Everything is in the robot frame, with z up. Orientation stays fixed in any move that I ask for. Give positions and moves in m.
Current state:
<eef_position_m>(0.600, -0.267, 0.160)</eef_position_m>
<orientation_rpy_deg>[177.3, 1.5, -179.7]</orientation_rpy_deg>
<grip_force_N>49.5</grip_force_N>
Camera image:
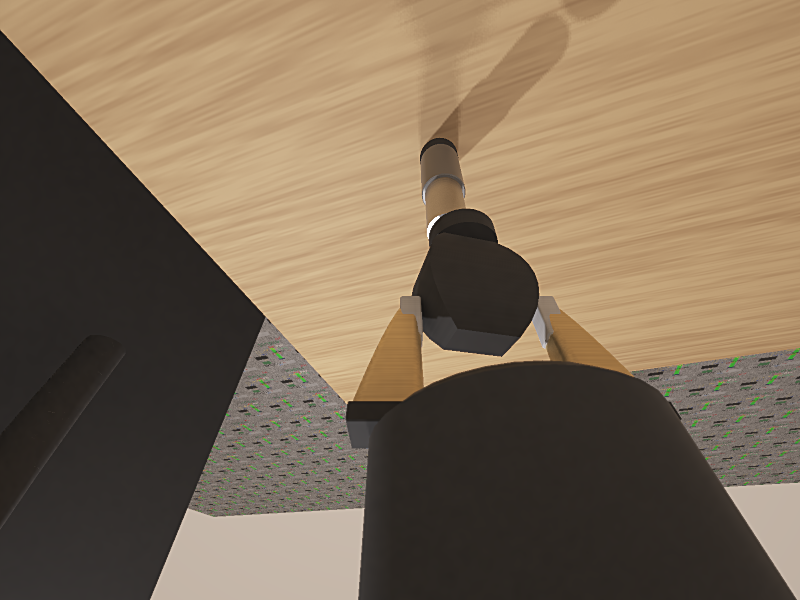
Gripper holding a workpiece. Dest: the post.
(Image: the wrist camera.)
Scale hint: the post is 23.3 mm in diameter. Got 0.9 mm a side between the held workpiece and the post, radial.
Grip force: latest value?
49.5 N
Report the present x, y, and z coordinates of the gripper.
(0.600, -0.267, 0.160)
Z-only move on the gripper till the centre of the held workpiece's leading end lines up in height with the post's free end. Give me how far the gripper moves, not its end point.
(0.000, 0.000, -0.020)
